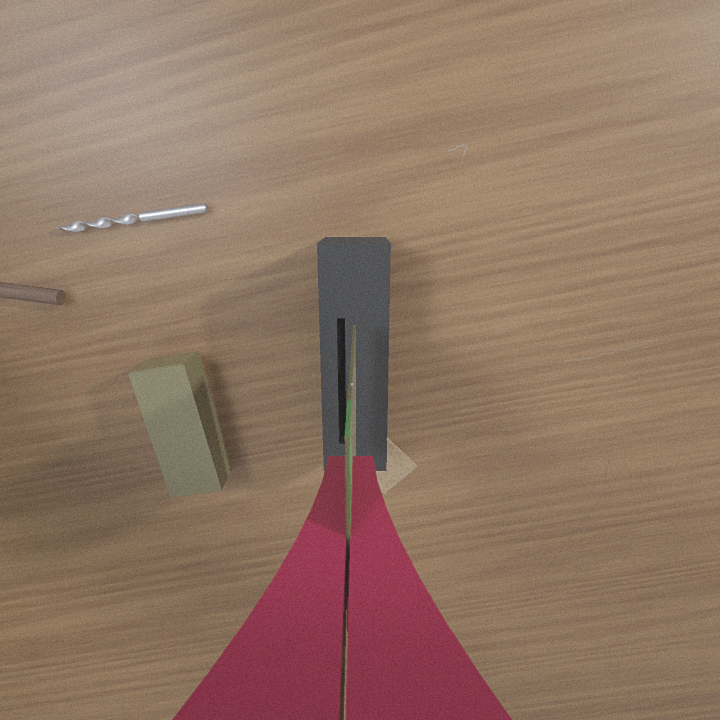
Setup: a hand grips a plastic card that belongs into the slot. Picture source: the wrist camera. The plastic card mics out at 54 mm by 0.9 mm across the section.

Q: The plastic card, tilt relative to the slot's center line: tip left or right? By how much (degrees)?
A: 0°
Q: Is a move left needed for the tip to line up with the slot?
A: yes
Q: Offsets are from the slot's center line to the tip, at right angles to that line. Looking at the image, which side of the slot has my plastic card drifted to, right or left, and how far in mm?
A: Right, 5.4 mm
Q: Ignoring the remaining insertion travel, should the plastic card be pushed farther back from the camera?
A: Yes.
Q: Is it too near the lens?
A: Yes
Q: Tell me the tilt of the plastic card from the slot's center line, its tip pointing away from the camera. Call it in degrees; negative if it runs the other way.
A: 0
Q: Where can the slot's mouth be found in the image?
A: (341, 384)
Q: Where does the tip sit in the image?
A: (354, 392)
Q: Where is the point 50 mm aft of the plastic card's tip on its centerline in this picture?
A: (351, 460)
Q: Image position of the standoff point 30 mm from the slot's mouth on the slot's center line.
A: (338, 416)
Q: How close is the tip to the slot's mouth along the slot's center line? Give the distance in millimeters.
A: 12.9 mm
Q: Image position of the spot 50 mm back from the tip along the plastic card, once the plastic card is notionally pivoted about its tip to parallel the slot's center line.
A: (351, 460)
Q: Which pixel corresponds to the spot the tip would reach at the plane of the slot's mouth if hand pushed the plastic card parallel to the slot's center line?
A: (355, 379)
